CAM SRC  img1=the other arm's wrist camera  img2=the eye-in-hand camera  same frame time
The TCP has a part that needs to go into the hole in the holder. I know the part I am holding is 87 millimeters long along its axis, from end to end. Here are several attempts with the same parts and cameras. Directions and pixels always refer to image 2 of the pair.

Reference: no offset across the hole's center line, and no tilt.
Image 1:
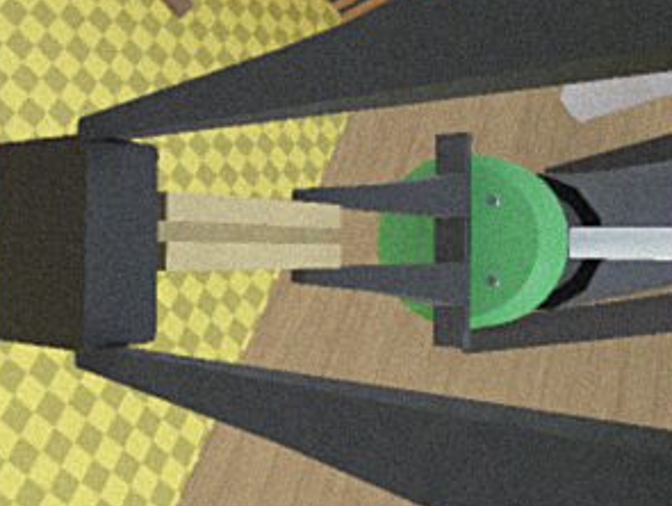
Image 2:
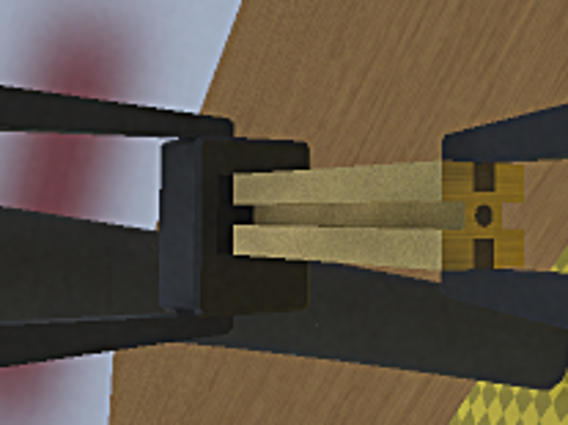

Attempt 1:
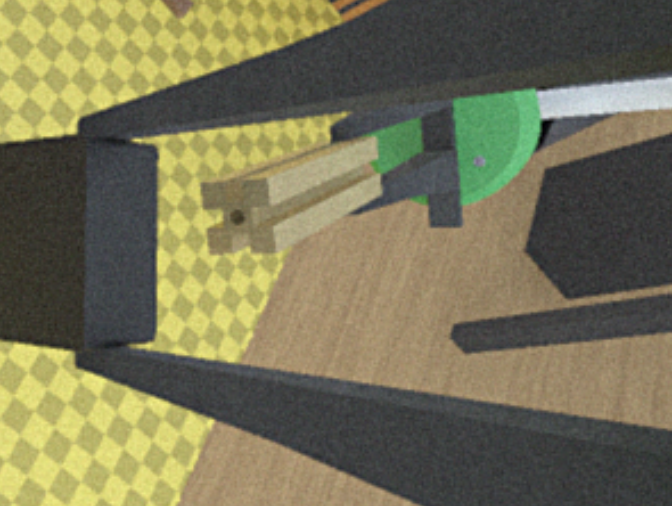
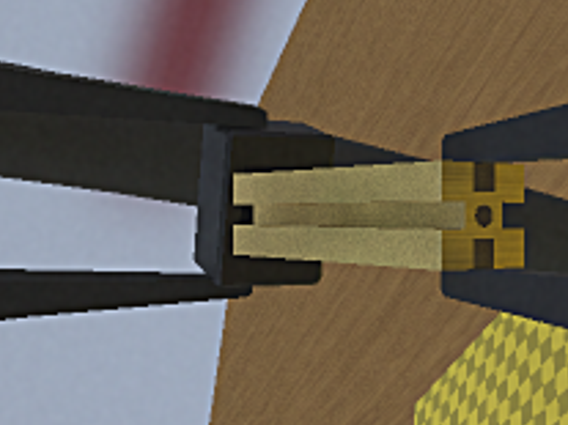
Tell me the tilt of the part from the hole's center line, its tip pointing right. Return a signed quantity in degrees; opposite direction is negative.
-10
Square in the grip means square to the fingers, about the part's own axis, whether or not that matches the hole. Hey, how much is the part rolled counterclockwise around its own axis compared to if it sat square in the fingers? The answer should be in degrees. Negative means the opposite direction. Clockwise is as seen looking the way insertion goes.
0
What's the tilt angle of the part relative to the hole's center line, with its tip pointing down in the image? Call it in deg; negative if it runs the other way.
12
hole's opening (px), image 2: x=276, y=201
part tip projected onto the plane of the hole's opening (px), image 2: x=231, y=186

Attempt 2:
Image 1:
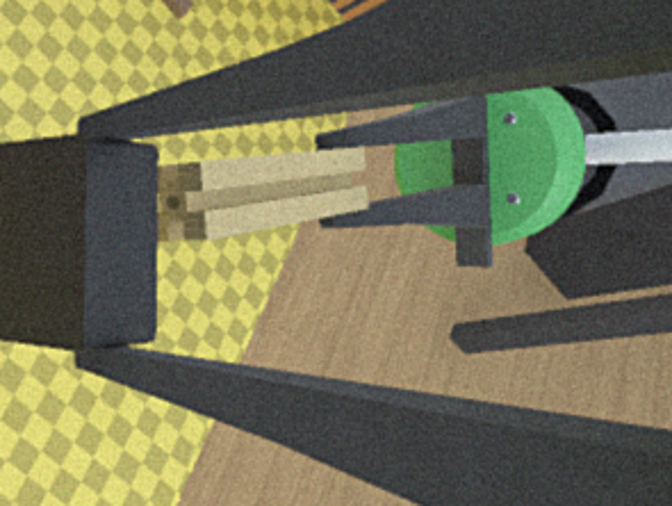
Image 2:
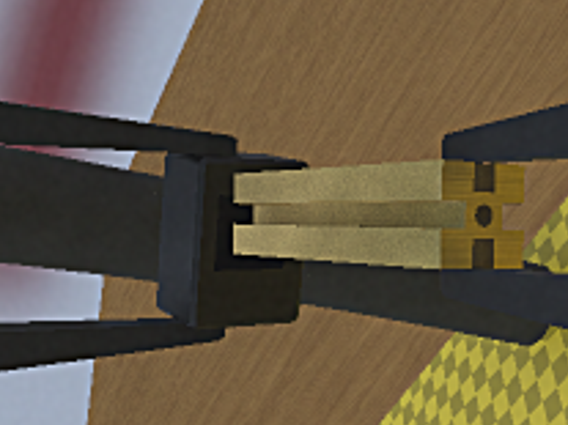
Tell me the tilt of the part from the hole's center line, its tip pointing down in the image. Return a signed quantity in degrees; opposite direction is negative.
7
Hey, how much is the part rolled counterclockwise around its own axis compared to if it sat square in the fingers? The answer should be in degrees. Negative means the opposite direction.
-1
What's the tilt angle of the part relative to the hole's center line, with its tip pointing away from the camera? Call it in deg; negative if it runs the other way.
2
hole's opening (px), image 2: x=251, y=232
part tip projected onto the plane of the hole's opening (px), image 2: x=239, y=205

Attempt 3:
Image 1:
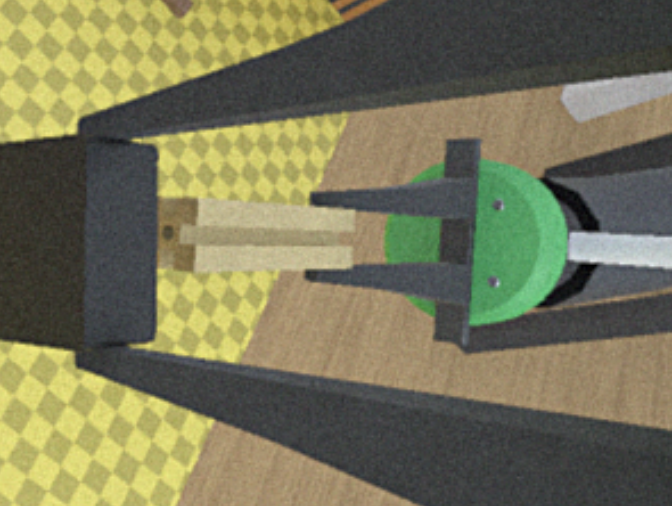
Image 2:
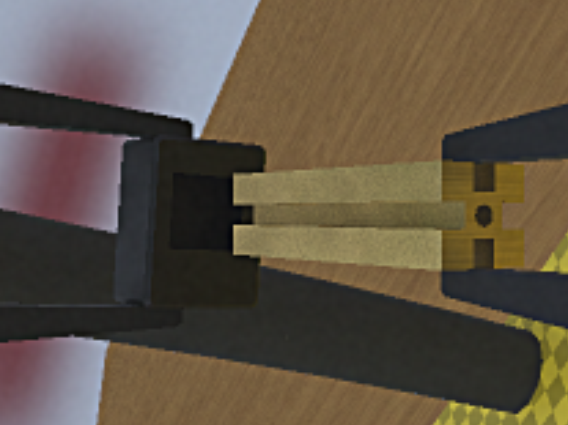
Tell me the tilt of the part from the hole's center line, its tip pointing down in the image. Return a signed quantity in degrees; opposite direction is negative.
0
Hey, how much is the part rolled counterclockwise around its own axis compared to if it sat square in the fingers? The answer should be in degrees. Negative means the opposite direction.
0
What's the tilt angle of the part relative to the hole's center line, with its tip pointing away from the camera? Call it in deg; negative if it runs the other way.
0
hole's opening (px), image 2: x=207, y=212
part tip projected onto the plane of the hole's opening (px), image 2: x=224, y=214
